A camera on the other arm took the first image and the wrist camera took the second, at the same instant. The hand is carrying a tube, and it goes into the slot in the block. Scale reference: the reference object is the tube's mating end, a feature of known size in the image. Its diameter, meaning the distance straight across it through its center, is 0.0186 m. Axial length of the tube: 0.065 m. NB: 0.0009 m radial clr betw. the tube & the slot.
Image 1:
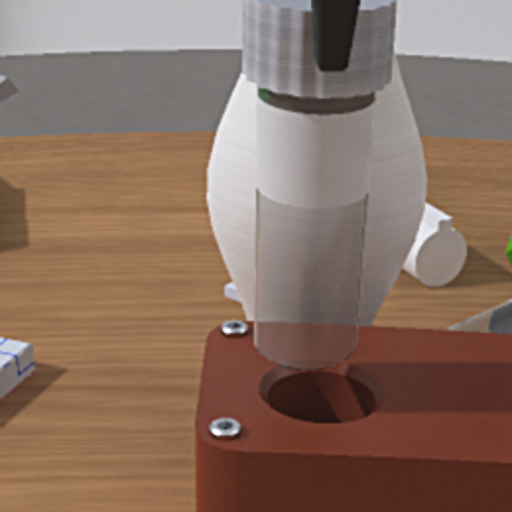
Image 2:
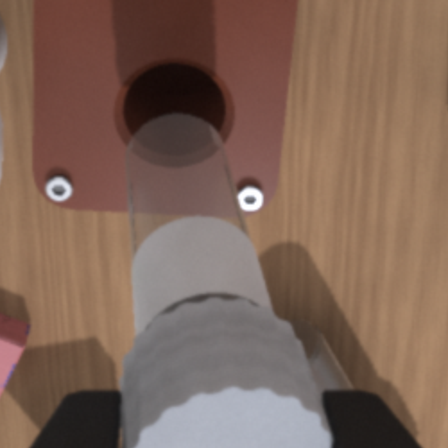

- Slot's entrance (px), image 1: (322, 390)
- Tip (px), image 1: (305, 344)
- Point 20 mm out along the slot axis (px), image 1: (328, 292)
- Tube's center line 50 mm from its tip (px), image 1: (316, 82)
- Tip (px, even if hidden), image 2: (174, 156)
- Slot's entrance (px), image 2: (174, 114)
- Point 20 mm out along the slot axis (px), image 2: (173, 168)
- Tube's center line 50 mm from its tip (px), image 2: (211, 364)
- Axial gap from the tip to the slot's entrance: 9.6 mm
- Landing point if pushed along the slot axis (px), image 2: (175, 131)
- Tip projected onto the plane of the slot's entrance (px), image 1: (302, 390)
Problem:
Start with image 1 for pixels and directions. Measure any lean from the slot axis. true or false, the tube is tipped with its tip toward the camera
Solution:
false
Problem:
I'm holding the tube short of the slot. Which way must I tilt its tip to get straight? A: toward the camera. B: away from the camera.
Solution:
A
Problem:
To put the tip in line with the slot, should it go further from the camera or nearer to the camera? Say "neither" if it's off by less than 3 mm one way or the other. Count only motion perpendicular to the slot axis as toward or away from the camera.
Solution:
neither
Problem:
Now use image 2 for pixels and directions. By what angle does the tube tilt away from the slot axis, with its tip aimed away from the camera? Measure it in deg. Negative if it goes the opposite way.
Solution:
-1
